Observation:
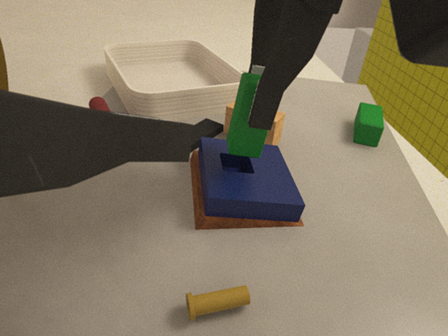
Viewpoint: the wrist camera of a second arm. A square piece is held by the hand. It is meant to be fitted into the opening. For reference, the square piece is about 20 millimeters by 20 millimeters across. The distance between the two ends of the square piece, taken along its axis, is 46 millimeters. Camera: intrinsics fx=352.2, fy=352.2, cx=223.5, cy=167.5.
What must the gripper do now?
Twist the square piece 2° counterclockwise, as seen from its rear end. Shift the square piece 1 mm left. Then slide it straight in.
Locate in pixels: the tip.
(242, 149)
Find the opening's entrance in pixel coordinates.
(236, 162)
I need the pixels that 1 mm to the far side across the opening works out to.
0.8
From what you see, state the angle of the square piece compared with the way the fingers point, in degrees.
3°
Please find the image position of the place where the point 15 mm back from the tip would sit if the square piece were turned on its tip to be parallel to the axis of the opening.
(247, 128)
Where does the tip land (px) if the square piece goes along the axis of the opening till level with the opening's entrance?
(238, 163)
